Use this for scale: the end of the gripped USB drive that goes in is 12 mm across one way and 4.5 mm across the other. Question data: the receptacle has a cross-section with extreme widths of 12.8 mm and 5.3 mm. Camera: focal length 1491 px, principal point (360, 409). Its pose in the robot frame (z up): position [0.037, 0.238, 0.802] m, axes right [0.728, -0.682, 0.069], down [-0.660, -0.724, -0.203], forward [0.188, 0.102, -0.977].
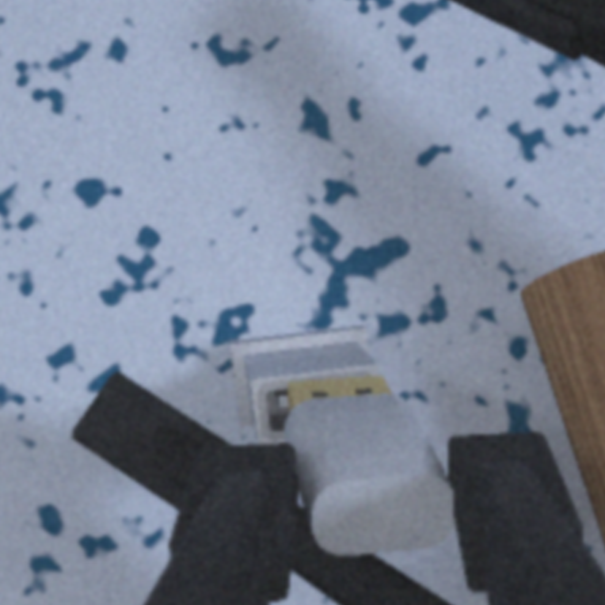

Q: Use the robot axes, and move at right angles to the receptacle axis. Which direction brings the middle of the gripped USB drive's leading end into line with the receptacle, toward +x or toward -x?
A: -x
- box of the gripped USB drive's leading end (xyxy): [287, 374, 384, 415]
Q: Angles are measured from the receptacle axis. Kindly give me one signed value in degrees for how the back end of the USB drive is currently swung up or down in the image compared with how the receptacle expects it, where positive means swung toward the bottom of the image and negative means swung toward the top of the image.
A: +10.4°
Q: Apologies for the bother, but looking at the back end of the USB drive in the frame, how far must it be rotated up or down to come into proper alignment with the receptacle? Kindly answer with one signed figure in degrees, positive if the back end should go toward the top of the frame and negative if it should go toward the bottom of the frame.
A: +10.4°
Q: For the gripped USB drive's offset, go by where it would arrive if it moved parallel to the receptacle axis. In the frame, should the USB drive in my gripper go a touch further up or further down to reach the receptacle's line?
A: down
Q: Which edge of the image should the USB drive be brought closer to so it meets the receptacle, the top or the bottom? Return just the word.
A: bottom
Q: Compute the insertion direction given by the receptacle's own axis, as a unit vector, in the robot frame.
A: [0.21, 0.30, -0.93]
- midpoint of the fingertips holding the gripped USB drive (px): (372, 469)
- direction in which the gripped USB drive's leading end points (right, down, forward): [-0.15, -0.34, 0.93]
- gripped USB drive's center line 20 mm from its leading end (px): (359, 454)
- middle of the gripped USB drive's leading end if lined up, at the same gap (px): (319, 408)
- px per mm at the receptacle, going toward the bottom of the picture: 7.8
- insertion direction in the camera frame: [-0.12, -0.17, 0.98]
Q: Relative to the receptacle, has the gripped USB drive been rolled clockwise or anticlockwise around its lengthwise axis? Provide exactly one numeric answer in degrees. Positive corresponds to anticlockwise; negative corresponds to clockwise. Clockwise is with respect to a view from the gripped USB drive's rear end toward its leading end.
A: -3.6
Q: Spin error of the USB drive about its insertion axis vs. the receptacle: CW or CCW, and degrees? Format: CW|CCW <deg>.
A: CW 3.6
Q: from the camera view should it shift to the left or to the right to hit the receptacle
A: to the left
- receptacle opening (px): (318, 405)
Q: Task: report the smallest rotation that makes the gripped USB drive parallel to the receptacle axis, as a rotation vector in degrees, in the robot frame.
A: [-9, 5, 0]
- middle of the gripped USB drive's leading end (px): (336, 394)
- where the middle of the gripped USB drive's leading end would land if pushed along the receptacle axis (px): (334, 391)
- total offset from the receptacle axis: 3 mm
